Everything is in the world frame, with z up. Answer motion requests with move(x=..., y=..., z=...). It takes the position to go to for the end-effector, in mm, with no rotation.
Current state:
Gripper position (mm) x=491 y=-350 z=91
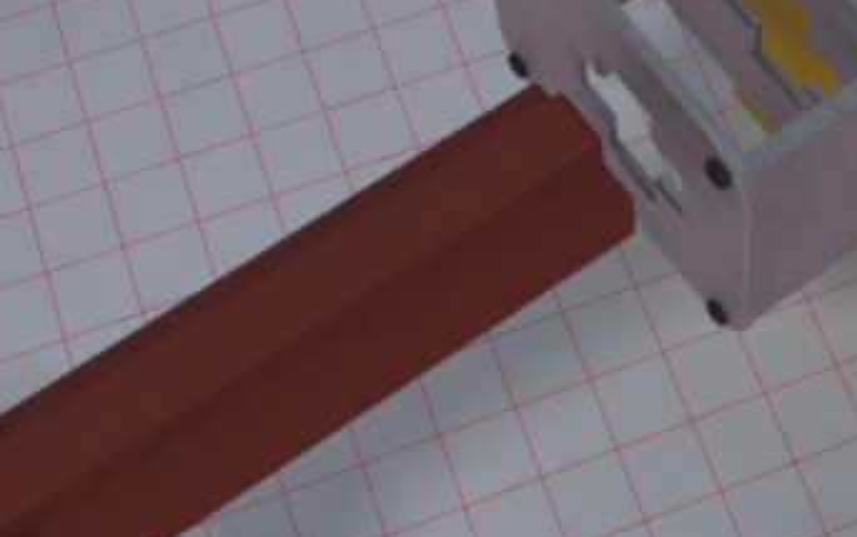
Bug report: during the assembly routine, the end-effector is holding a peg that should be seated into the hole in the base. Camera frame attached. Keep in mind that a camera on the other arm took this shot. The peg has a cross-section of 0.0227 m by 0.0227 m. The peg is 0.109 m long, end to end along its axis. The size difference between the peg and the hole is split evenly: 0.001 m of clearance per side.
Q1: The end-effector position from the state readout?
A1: x=491 y=-350 z=91
